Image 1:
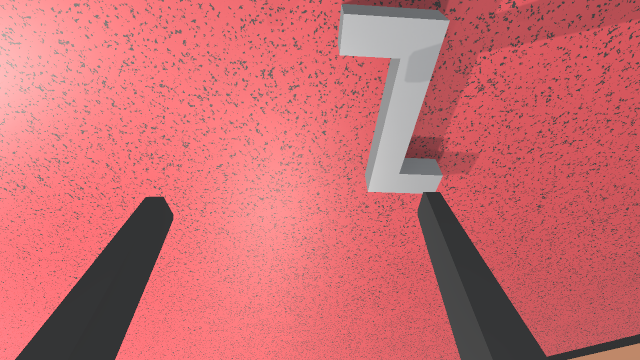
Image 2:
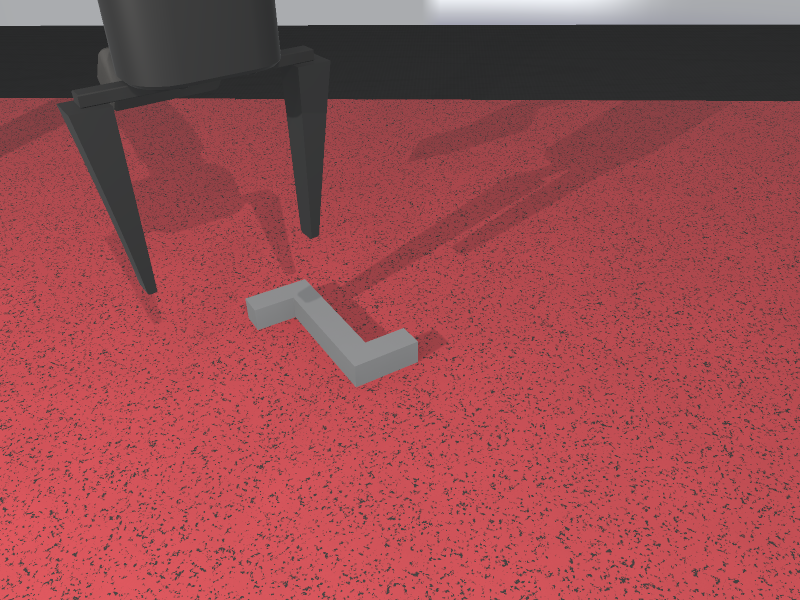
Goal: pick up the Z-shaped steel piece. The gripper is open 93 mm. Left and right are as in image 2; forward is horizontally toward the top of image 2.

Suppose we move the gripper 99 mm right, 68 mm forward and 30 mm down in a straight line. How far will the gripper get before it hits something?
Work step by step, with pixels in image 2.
Path of the gripper's tip: (234, 260) to (409, 244)
Height above the table: 76 mm to 46 mm
Nothing is in the way.
Answer: All the way
